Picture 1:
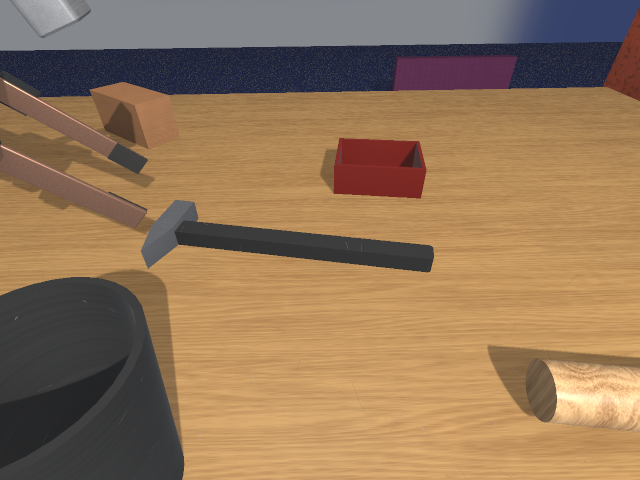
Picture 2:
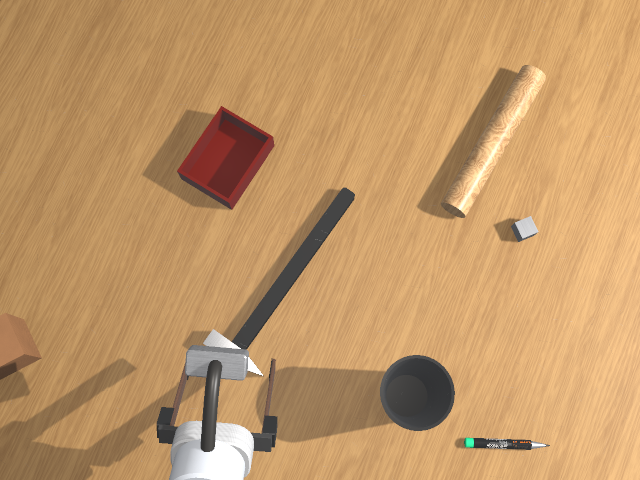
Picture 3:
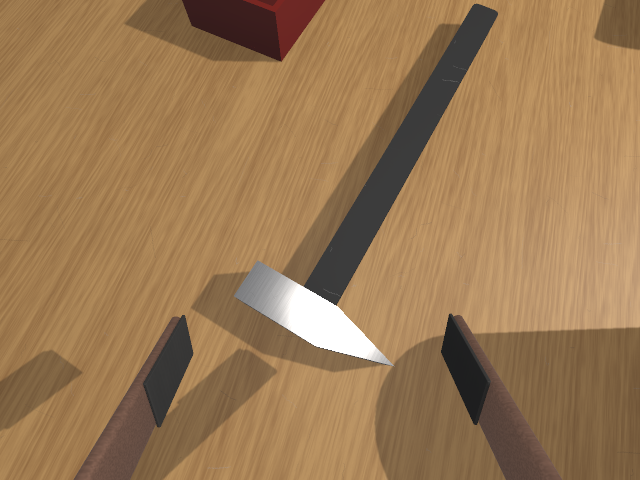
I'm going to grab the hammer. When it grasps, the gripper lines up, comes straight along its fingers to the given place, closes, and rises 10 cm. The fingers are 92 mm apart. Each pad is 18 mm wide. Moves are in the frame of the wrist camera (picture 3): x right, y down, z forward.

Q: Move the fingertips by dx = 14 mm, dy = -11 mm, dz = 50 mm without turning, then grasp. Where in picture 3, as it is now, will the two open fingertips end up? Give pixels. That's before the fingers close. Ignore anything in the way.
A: [256, 285] and [435, 285]

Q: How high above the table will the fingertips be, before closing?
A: 16 mm

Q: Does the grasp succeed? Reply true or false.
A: false
